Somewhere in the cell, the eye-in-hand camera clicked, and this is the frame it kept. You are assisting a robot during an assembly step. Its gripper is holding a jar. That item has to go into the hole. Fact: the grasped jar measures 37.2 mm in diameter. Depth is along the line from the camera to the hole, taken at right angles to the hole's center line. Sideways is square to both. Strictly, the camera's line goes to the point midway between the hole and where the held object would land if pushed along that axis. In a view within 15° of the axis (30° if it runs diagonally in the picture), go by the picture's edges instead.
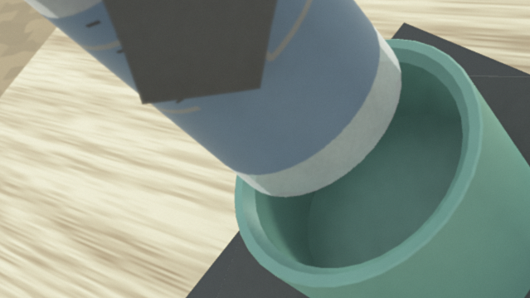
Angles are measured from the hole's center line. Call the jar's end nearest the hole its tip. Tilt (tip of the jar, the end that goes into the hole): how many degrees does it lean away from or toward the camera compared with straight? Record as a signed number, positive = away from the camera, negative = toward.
-4°

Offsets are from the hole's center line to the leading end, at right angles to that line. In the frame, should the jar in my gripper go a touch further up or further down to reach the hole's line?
down

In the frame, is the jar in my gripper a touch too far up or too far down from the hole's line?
up

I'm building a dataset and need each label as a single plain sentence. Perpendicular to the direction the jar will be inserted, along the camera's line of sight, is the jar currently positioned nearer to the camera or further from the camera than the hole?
It is positioned further from the camera.

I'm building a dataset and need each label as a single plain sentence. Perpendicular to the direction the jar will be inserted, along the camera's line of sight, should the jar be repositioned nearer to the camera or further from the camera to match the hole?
It should be repositioned nearer to the camera.
